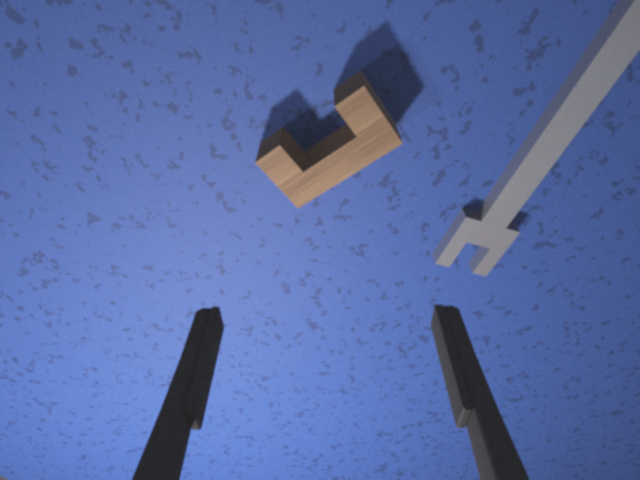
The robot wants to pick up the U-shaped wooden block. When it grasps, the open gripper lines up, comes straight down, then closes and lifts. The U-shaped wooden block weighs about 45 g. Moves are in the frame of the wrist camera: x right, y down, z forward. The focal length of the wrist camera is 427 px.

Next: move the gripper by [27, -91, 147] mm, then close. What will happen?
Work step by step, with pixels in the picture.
Open fingertips: [317, 131] and [413, 130]
Their height above the table: 17 mm
Way in: clear.
The fingers overlap it by 12 mm from their tips.
Width at the pads: 35 mm
Once gripped, the pads press on it about 20° from head-on.
Weight: about 45 g
Center of mass: [330, 147], 28 mm horizontally from the middle of where it's gripped
The pads can hold that.
Answer: It's held firmly, and lifts cleanly.

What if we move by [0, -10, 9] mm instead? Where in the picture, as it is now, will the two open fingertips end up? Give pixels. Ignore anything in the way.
[228, 280] and [424, 278]

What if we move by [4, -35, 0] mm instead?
[236, 197] and [446, 194]

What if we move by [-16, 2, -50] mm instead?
[66, 375] and [416, 373]

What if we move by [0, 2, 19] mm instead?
[235, 313] and [416, 311]
